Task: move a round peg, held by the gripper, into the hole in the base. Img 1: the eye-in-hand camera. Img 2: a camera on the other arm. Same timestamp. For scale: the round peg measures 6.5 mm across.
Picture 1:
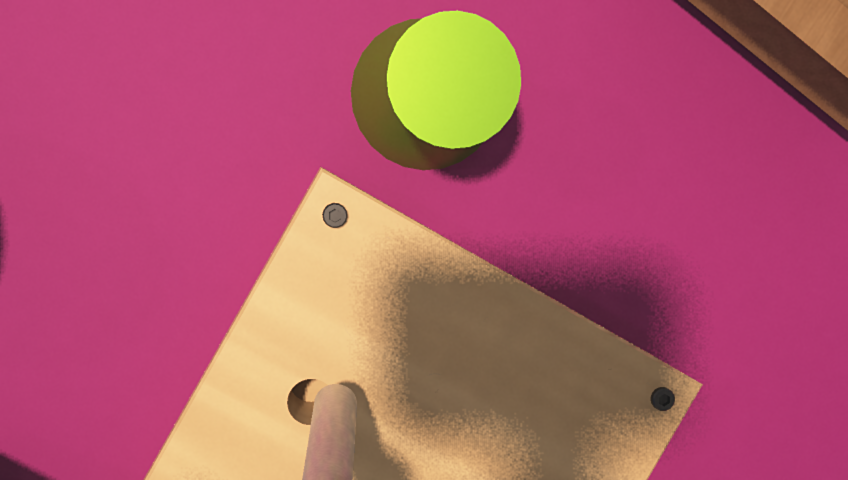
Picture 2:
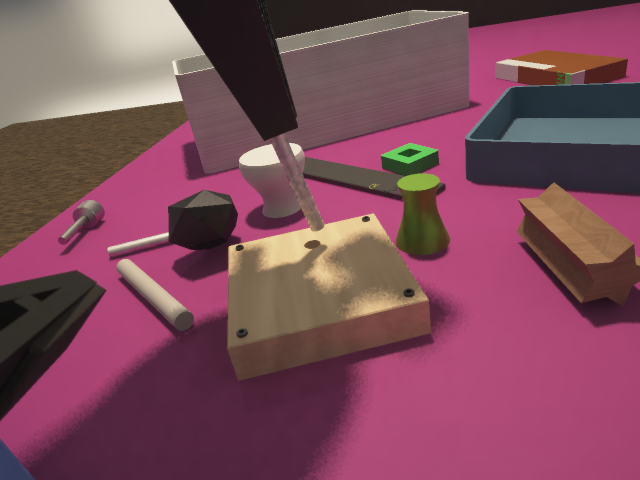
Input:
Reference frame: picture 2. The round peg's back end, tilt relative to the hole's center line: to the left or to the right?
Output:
left

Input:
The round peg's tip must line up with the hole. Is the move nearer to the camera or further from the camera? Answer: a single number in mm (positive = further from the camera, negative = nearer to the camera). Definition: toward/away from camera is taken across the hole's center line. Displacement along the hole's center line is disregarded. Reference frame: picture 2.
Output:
2

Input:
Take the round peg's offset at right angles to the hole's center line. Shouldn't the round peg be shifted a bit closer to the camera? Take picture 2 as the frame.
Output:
No

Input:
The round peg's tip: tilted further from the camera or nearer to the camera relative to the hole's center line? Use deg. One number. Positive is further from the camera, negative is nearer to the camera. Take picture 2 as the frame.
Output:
2.4

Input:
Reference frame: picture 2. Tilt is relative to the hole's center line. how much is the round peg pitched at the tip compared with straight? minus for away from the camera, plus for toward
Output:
-2.4°
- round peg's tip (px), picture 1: (335, 403)
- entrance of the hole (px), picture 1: (311, 402)
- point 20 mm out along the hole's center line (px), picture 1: (311, 441)
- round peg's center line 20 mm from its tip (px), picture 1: (328, 473)
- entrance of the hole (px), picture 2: (312, 244)
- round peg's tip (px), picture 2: (317, 227)
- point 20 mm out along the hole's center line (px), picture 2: (304, 205)
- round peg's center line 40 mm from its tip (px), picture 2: (282, 148)
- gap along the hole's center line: 9 mm
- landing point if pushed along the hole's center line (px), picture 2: (321, 244)
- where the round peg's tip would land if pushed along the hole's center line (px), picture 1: (334, 387)
